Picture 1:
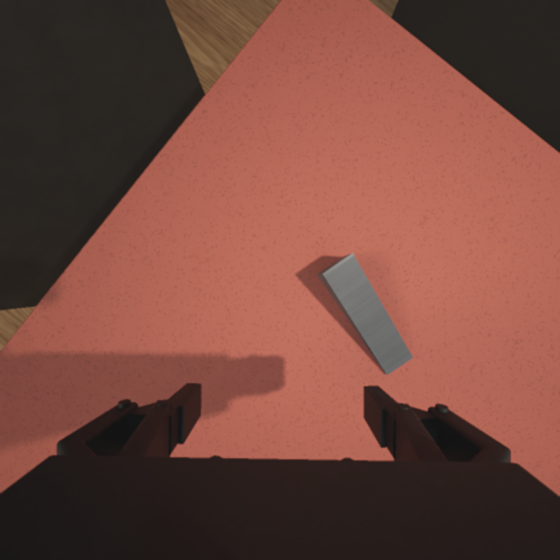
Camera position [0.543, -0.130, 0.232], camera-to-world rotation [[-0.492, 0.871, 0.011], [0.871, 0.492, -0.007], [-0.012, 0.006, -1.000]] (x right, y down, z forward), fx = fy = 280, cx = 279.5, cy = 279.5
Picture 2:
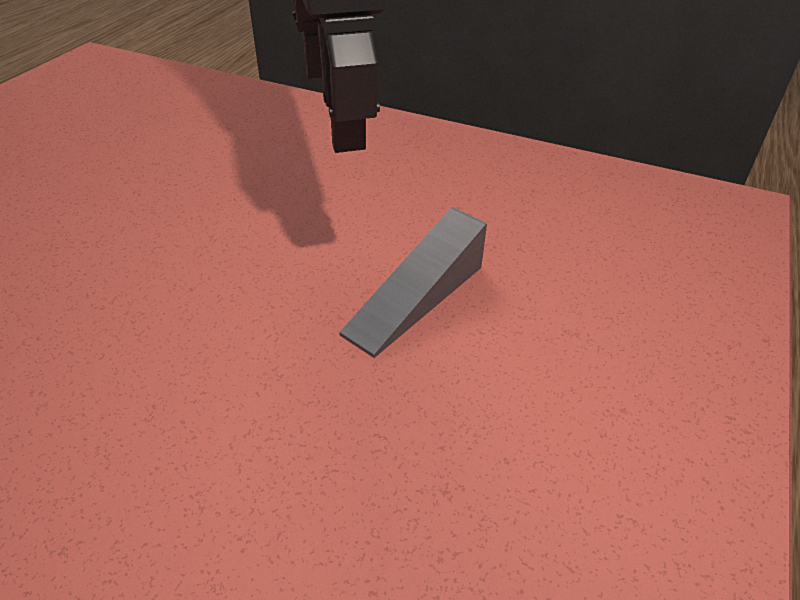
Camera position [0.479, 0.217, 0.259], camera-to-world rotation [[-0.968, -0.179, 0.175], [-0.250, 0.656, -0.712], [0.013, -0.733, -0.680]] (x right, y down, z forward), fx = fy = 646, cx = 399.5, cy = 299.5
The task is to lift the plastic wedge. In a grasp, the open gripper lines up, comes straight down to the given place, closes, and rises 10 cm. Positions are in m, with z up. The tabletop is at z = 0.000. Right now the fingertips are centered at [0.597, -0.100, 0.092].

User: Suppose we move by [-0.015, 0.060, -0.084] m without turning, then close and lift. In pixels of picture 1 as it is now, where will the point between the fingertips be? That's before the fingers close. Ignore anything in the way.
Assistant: [357, 375]

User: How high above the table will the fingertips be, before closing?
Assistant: 0.008 m

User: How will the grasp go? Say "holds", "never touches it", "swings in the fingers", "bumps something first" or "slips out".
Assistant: never touches it

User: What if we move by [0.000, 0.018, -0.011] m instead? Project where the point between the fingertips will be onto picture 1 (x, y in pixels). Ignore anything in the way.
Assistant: [311, 408]

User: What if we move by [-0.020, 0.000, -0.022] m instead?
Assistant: [299, 354]

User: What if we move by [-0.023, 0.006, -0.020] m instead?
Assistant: [312, 355]

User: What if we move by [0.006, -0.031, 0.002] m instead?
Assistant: [222, 382]
